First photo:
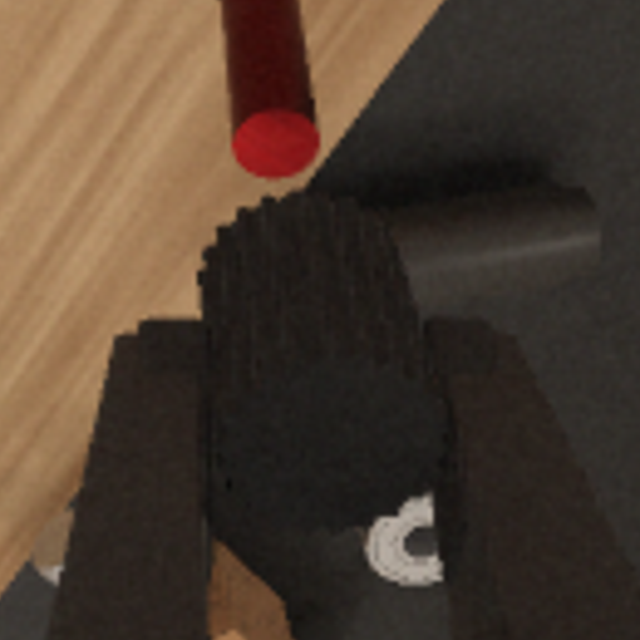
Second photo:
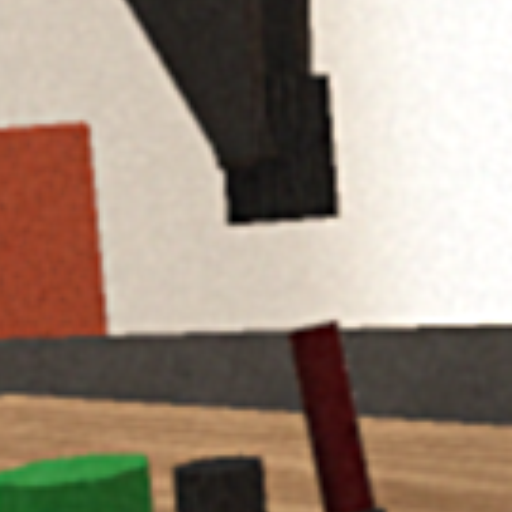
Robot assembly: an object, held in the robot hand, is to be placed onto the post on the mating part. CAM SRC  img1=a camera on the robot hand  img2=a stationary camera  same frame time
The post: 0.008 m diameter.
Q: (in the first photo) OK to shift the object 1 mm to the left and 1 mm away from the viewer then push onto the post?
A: Not yet. That move goes the wrong way. Tilt the object's rear end 2 degrees to the left and 8 degrees away from the viewer, pivoting on its leading end. Move the object 1 mm to the left and 1 mm toward the viewer. Then push it straight on.

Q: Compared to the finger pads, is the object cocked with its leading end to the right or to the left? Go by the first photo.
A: Left

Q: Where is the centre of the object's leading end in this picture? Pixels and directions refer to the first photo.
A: (299, 275)

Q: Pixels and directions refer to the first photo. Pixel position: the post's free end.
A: (276, 145)

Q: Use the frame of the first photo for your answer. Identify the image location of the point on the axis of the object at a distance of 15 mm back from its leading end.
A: (321, 387)

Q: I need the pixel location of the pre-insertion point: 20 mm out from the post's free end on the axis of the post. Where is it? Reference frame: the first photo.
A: (293, 296)

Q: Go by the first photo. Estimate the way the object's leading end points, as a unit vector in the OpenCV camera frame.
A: [-0.03, -0.53, 0.85]

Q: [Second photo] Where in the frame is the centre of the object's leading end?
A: (283, 221)

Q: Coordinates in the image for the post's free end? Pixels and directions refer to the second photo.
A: (312, 325)

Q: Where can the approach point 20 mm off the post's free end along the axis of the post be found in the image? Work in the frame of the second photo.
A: (286, 197)

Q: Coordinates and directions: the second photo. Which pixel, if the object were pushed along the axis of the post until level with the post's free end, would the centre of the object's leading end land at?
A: (304, 326)

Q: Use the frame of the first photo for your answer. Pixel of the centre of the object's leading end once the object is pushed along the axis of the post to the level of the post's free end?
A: (285, 153)
